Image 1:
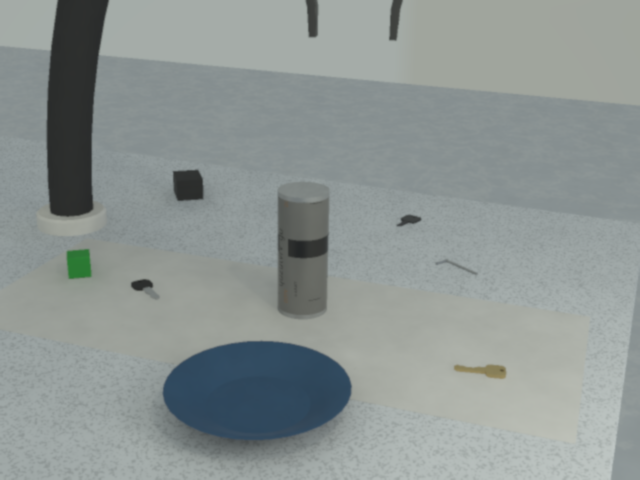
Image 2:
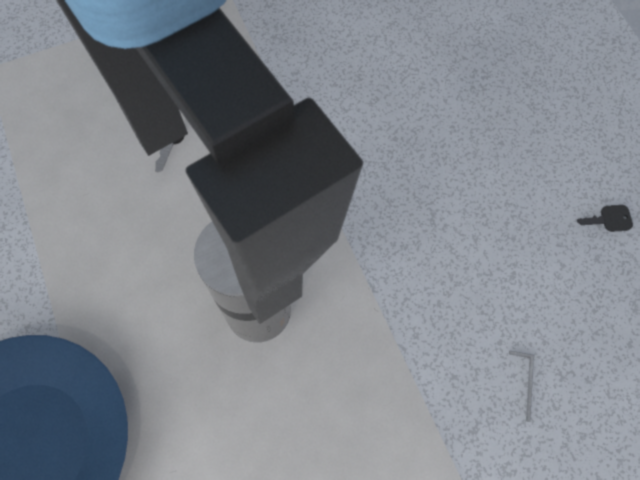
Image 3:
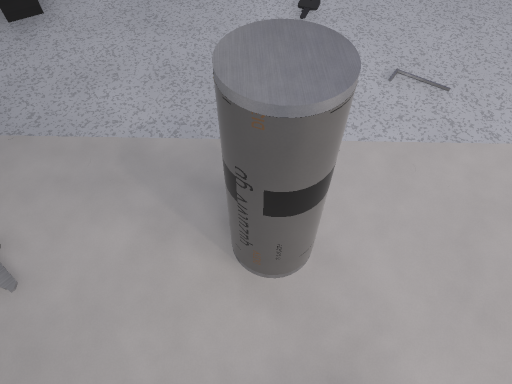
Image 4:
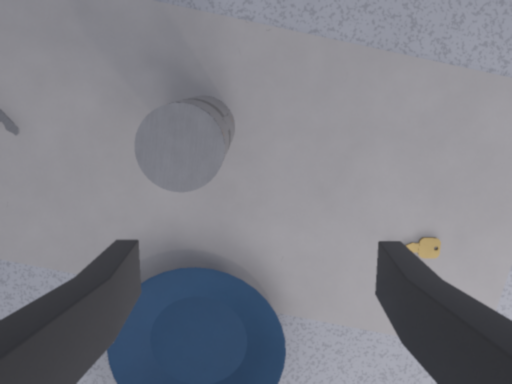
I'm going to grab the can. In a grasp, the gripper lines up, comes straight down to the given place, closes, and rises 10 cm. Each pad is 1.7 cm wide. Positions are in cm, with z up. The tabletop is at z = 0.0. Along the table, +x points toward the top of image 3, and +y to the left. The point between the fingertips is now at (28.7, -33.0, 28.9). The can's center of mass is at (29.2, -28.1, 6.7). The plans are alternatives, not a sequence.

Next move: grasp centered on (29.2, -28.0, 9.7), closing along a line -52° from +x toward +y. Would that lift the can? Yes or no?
Yes

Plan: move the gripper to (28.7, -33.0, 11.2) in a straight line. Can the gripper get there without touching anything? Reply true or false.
false

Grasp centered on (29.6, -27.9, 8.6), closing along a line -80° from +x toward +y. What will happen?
It's held firmly, and lifts cleanly.

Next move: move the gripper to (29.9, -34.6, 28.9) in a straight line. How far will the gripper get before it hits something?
All the way

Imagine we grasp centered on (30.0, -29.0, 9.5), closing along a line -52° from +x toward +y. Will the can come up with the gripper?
No

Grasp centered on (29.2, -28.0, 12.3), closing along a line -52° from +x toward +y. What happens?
It's held firmly, and lifts cleanly.
